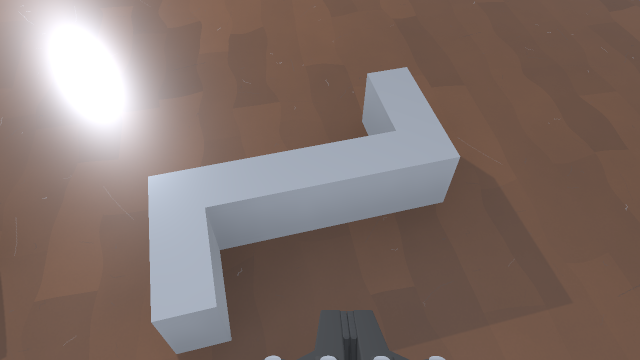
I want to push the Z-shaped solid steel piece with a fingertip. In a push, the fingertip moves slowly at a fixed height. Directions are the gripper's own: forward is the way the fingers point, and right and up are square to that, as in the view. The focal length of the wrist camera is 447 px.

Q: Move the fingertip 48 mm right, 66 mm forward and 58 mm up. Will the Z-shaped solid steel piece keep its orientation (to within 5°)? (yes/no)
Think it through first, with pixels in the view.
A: The push goes from (346, 327) to (439, 144).
In the view, it goes mostly up.
The center of mass is at (307, 190).
The push's line passes right of the center of mass.
Pushing up, right of the center of mass, turns it counterclockwise.
Answer: no

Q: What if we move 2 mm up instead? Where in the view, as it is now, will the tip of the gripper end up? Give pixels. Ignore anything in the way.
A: (346, 321)
